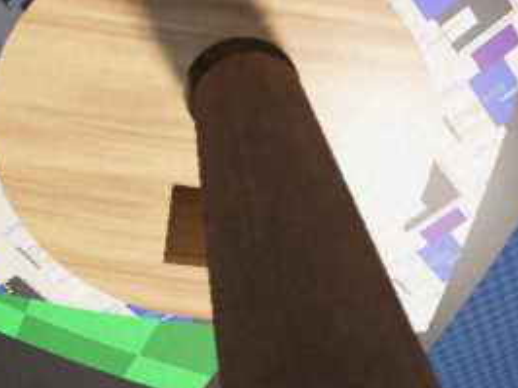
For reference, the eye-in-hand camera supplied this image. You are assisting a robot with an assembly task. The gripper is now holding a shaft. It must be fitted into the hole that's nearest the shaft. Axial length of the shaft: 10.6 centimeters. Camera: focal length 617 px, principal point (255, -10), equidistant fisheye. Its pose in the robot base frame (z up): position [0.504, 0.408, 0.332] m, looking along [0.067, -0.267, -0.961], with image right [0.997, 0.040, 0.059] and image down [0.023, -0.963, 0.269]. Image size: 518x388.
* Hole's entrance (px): (242, 92)
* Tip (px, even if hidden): (248, 100)
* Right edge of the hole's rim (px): (301, 86)
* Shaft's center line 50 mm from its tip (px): (282, 231)
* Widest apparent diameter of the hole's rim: 118 px
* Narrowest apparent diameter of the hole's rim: 106 px
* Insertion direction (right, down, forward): [-0.06, -0.27, 0.96]
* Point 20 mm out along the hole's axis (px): (246, 132)
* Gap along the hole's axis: 1.0 mm
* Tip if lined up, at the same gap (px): (242, 94)
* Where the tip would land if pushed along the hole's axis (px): (248, 99)
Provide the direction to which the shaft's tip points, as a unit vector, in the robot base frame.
[-0.07, 0.02, -1.00]
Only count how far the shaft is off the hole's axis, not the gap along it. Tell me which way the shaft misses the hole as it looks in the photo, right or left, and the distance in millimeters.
Right, 1.2 millimeters
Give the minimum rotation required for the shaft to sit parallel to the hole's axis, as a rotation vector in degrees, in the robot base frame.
[-1, -4, 0]
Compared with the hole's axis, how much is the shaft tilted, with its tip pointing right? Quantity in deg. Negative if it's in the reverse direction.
-3.8
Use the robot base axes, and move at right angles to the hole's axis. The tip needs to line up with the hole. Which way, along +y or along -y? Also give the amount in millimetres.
+y, 1.7 mm
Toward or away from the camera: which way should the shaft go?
Toward the camera
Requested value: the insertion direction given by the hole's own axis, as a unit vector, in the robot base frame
[0.00, 0.00, -1.00]
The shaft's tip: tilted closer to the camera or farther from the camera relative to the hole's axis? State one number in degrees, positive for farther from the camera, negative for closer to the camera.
-1.5
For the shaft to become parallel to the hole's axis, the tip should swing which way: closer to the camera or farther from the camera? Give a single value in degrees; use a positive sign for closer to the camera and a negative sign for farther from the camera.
-1.5
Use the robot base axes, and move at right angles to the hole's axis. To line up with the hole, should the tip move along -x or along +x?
-x
